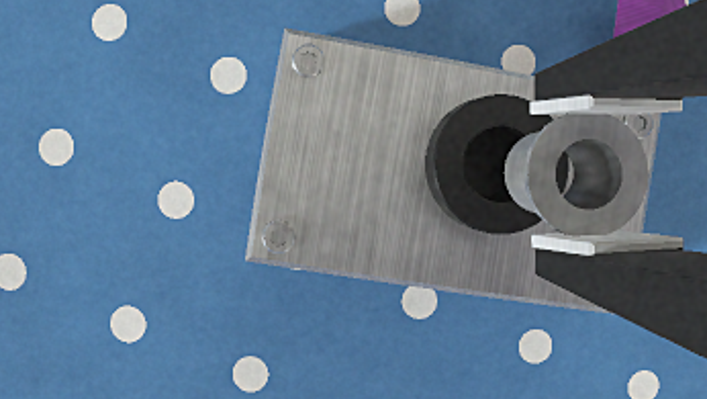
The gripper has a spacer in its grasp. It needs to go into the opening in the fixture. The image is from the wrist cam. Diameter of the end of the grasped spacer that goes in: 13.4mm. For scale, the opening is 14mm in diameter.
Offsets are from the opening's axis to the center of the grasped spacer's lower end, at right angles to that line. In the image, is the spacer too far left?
No
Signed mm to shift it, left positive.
2.0 mm
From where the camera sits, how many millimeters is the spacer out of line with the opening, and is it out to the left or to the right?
2.0 mm, to the right
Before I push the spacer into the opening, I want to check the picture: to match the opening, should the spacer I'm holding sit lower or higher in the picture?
higher
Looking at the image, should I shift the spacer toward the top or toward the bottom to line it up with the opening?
Shift it toward the top of the image.
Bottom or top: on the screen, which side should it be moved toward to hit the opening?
top
